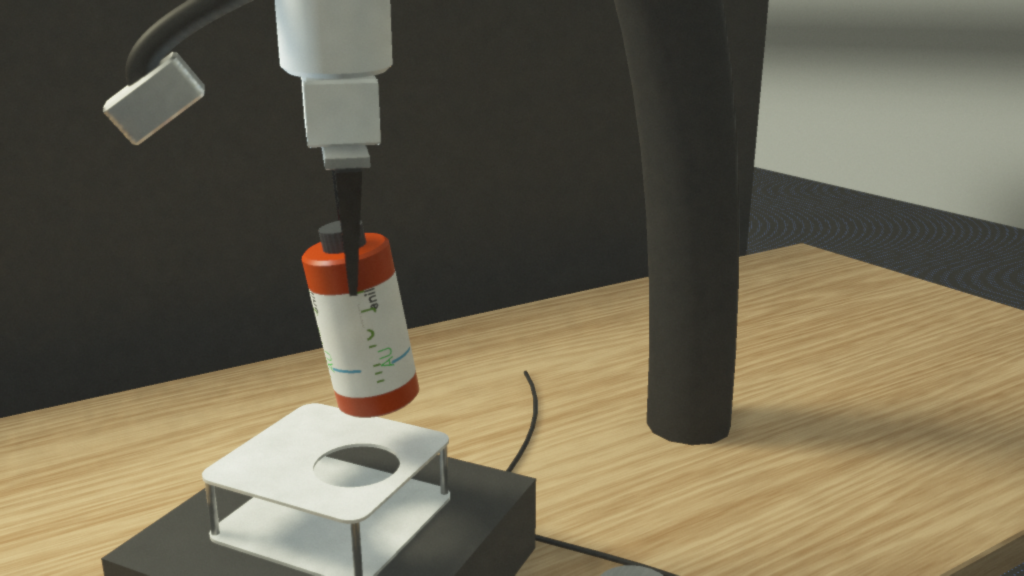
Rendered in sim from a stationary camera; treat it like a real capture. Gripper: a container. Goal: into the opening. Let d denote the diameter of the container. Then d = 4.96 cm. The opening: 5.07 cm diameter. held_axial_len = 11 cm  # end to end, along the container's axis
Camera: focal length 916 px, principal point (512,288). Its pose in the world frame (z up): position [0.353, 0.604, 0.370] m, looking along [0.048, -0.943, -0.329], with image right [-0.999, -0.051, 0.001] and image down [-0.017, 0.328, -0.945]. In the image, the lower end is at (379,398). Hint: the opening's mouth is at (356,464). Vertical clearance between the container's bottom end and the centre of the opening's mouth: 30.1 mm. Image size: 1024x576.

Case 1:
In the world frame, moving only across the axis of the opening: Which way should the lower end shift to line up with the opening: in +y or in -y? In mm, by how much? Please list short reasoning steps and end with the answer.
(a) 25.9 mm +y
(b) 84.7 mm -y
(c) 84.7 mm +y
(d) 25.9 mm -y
Move right ≈ -15.3 mm, along [-0.97, -0.22, 0.00]
Move away from the camera ≈ -23.2 mm, along [0.22, -0.97, 0.00]
y: -15.3 × -0.22 + -23.2 × -0.97 = 25.9 mm
So: a
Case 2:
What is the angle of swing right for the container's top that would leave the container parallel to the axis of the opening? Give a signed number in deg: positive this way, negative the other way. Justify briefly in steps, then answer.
Lower end at (379,398)
50 mm back along its center line: (362,323)
If it were straight, that would be at (375,321)
The difference has a component of 13.2 px left
At about 1.74 px/mm, that's 13.2 / 1.74 = 7.6 mm
Its top leans asin(7.6 / 50) = 9° that way, so its lower end points right
So: 9
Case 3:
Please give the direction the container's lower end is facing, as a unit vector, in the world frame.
[-0.15, -0.04, -0.99]
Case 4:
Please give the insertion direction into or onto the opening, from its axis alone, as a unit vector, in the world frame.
[0.00, 0.00, -1.00]
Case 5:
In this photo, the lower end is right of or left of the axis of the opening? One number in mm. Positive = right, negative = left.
15.3
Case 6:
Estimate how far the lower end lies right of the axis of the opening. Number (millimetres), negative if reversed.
15.3
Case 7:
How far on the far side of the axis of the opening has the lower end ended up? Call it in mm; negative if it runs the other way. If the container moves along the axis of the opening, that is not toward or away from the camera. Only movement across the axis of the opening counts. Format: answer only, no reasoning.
23.2
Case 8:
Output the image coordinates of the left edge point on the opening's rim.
(313,468)
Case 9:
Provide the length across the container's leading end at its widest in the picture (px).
77 px
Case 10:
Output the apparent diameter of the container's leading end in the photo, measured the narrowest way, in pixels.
33 px
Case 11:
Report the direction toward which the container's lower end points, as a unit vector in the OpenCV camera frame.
[0.15, 0.92, 0.36]
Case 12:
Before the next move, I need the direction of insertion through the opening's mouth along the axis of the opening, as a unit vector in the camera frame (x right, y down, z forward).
[0.00, 0.94, 0.33]
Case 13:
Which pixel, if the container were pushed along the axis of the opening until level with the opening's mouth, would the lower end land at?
(381,443)
